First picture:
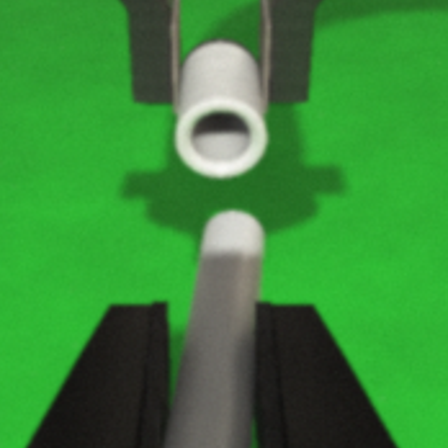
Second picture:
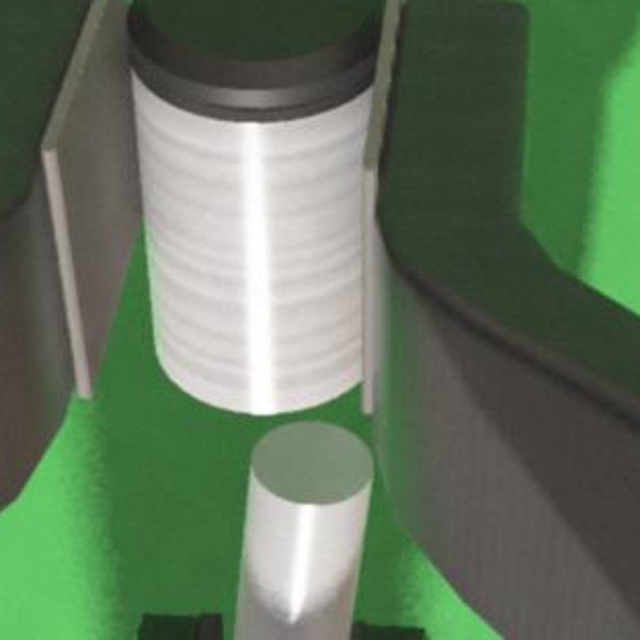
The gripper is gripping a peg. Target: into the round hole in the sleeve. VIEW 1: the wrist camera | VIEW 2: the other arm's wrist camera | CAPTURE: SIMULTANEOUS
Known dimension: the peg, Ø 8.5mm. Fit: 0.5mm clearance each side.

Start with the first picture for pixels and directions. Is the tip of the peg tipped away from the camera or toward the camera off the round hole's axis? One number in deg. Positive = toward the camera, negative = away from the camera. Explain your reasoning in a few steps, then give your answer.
Tip at [234, 237]
30 mm back along its center line: [215, 389]
If it were straight, that would be at [240, 408]
The difference has a component of 17.9 px toward the camera
At about 6.53 px/mm, that's 17.9 / 6.53 = 2.7 mm
Its tail end leans asin(2.7 / 30) = 5° that way, so its tip points away from the camera
=> -5
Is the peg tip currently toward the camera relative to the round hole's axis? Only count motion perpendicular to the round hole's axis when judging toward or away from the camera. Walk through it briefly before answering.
The first picture: tip at [234, 237], round hole at [221, 141]
The second picture: tip at [312, 462], round hole at [271, 335]
Let g be the gap along the axis, d the offset away from the first picture's camera, and s the offset to the right in the first picture
s ≈ 1.5 mm
In the first picture it looks 13.5 mm out along the axis: 0.51 g + 0.86 d - 0.01 s = 13.5
In the second picture it looks 8.9 mm out along the axis: 0.73 g - 0.67 d + 0.13 s = 8.9
Solving: g = 17.1 mm, d = 5.6 mm
=> no
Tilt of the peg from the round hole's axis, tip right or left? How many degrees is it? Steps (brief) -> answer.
Tip at [234, 237]
30 mm back along its center line: [215, 389]
If it were straight, that would be at [240, 408]
The difference has a component of 24.8 px left
At about 9.35 px/mm, that's 24.8 / 9.35 = 2.7 mm
Its tail end leans asin(2.7 / 30) = 5° that way, so its tip points right
=> right, 5°
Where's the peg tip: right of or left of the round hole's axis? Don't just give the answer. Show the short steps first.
Tip at [234, 237], round hole at [221, 141]
Gap along the axis ≈ 17.2 mm
Pushed straight in, it lands at [231, 171]
Its miss has a component of 9.5 px right
Scale that way ≈ 6.42 px/mm
Offset = 9.5 / 6.42 = 1.5 mm
=> right
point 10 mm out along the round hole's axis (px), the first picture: [221, 176]
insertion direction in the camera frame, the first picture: [0.00, -0.51, 0.86]
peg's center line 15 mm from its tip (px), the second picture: [294, 613]
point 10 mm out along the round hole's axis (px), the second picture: [275, 448]
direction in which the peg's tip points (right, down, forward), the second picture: [0.16, -0.84, -0.52]
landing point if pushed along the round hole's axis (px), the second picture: [309, 277]
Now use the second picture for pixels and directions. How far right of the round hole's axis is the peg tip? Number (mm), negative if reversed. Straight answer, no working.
2.4
